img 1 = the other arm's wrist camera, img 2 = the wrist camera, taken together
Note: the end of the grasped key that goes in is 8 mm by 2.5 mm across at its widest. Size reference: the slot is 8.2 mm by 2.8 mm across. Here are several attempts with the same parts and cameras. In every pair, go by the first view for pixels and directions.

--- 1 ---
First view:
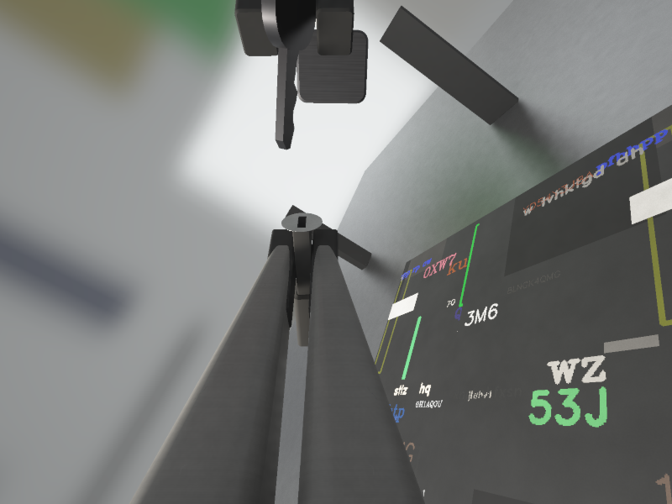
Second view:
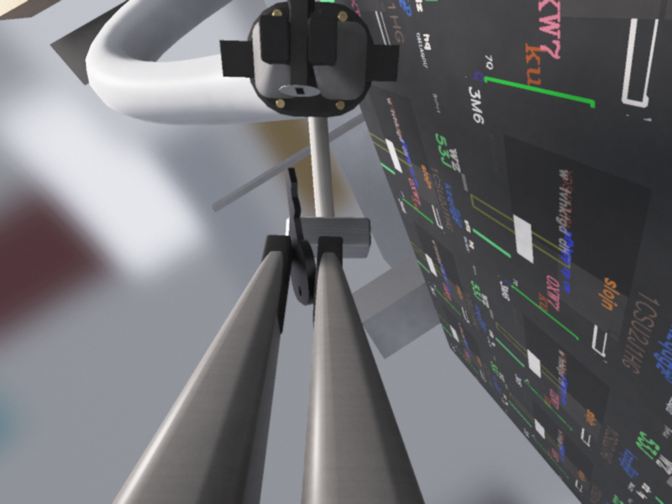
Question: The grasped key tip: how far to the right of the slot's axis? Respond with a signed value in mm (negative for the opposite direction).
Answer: -4
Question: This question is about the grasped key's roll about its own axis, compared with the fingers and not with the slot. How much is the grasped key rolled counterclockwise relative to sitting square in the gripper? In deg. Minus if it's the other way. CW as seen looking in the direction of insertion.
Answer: -21
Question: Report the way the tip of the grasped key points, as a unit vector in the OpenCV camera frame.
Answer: [-0.12, 0.86, 0.49]

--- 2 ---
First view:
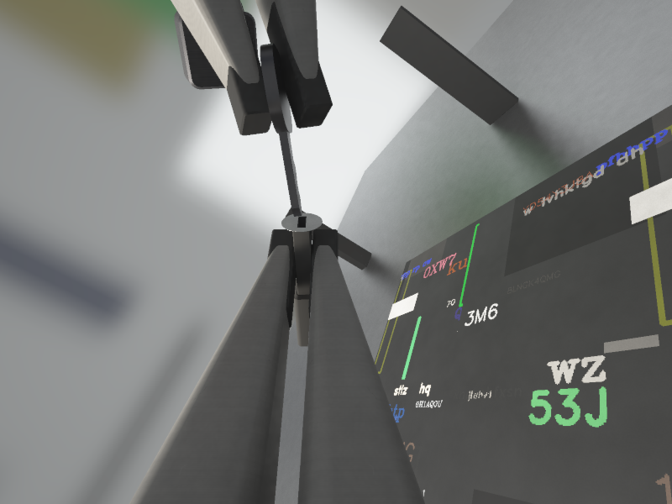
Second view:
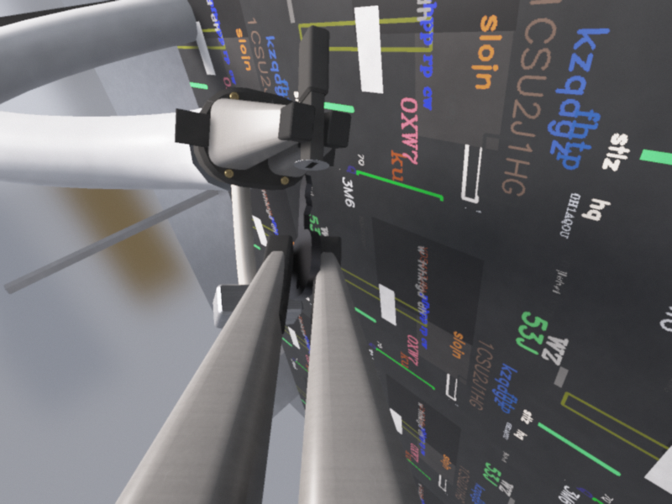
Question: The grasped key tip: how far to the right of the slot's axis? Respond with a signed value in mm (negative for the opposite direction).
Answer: -1
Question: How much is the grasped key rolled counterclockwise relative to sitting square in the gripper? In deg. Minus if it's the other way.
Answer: -25
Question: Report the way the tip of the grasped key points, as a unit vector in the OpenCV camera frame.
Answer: [0.14, 0.96, 0.25]

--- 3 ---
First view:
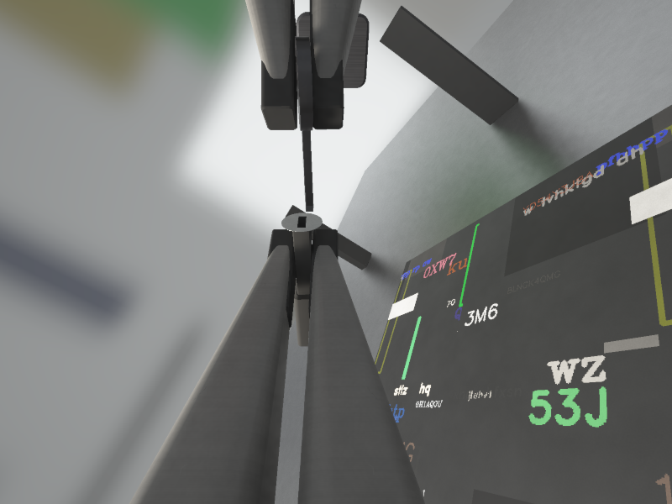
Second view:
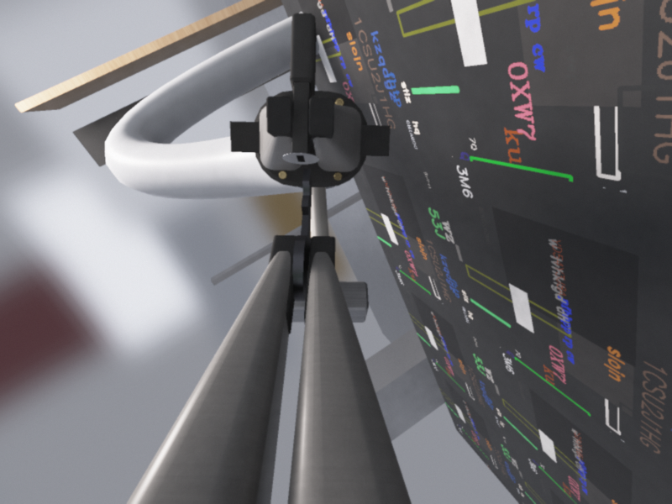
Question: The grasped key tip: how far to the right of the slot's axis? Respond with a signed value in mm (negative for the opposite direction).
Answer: 3
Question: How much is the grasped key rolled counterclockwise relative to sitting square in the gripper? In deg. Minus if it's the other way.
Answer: 5
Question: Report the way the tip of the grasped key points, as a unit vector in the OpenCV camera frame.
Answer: [0.01, 0.90, 0.44]

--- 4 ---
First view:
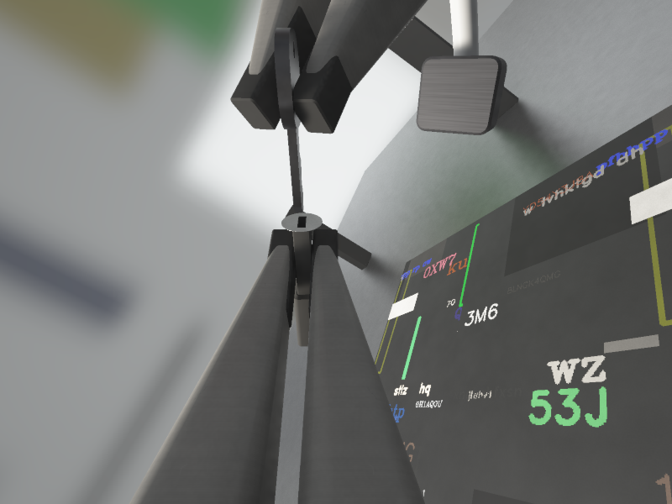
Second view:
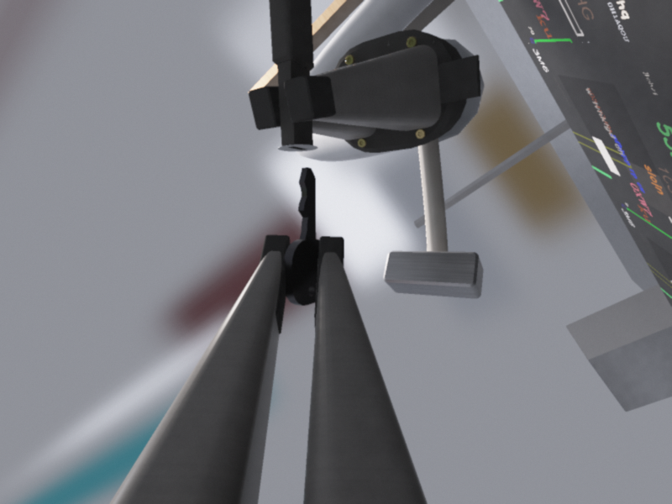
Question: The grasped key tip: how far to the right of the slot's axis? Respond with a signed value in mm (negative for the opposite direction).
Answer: -1
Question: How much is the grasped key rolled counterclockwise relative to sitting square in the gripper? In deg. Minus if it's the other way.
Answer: 30
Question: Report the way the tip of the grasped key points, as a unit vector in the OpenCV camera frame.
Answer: [0.02, 0.87, 0.49]

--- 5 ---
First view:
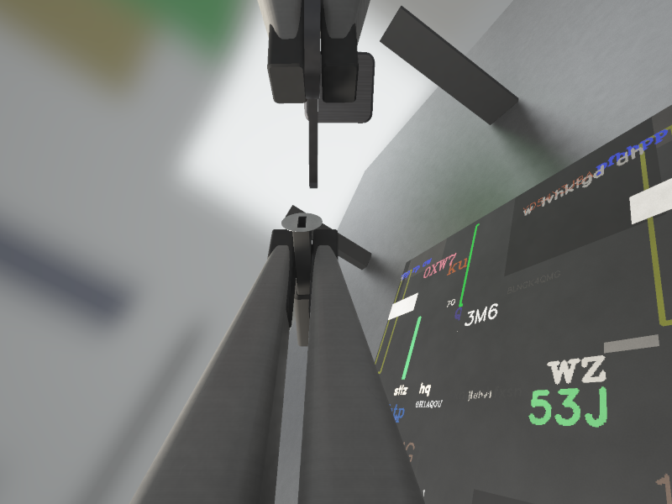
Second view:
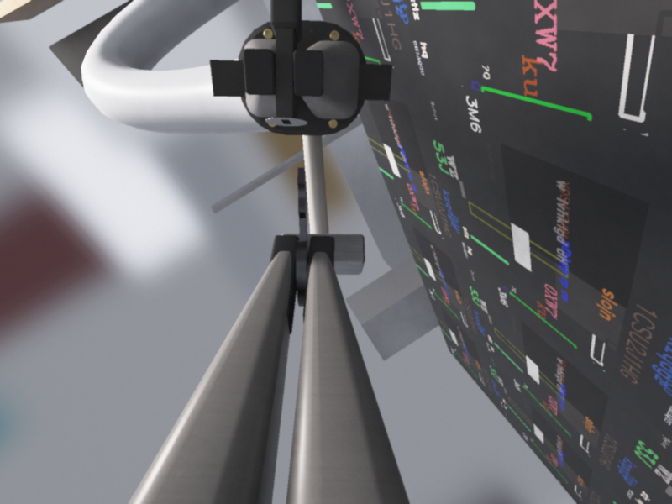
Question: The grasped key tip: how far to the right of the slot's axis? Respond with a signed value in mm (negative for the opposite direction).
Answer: 4
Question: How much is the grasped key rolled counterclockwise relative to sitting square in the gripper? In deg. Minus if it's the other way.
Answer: 0
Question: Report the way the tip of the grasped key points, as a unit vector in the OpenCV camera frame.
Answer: [-0.03, 0.84, 0.54]

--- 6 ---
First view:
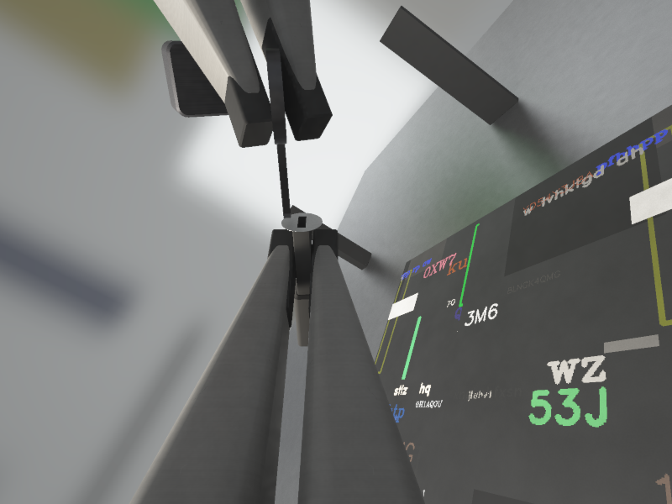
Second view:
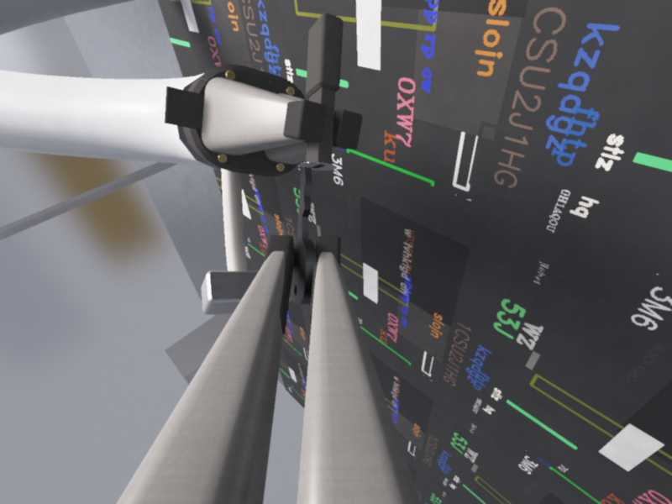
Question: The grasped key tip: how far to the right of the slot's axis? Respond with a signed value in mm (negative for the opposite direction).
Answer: -5
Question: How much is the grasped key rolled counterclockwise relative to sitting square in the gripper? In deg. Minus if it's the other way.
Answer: -21
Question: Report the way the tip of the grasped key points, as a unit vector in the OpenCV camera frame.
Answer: [0.01, 0.84, 0.55]
